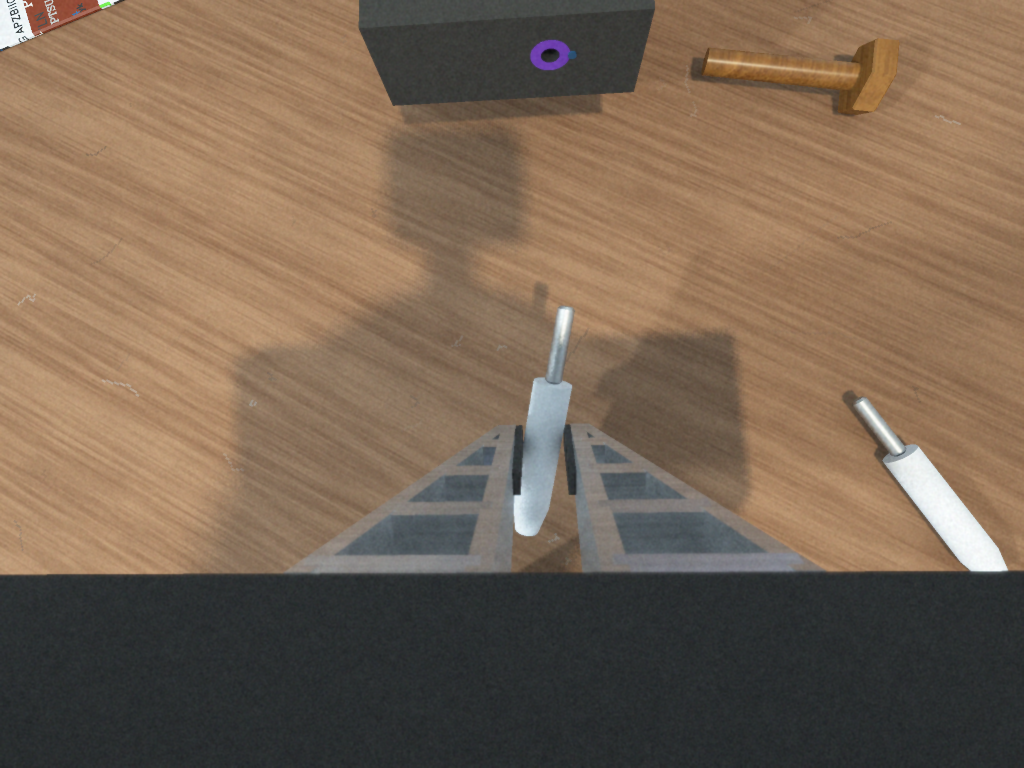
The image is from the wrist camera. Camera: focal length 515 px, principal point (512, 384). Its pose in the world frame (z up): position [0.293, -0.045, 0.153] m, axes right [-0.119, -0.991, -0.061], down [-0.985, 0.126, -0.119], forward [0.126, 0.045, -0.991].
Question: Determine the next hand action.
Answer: Swing the held object's back end 12 degrees right and 21 degrees to the near side, pivoting on its leading end. Move the held object 2.0 mm left and 6.7 mm to the near side. Then slide it straight in.

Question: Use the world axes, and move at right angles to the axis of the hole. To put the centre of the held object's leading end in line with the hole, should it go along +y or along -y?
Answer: +y

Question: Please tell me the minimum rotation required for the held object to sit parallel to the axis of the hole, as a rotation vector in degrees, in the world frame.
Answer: [2, 21, 11]

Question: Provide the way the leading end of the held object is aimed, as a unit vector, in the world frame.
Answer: [0.89, -0.28, 0.35]

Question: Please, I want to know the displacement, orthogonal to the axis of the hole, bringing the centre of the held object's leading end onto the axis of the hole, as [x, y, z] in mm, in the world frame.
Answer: [0.2, 2.3, 6.6]

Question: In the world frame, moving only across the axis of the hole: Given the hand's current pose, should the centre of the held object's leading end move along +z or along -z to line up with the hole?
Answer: +z

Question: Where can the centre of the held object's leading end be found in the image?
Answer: (566, 306)

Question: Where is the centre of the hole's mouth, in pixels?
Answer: (550, 55)

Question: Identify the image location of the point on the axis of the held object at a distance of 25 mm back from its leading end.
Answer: (547, 411)

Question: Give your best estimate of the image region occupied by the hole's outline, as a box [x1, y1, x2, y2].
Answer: [540, 48, 559, 62]

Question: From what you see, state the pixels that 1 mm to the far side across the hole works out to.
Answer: 3.3

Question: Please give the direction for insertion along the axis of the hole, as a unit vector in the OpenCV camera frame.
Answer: [-0.02, -0.99, 0.12]

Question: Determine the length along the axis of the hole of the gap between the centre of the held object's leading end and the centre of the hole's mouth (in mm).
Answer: 56.6

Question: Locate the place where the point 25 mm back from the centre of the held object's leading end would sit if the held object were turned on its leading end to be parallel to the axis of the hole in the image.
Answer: (570, 417)

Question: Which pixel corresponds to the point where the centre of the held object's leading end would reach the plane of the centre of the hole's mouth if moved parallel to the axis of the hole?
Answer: (559, 75)
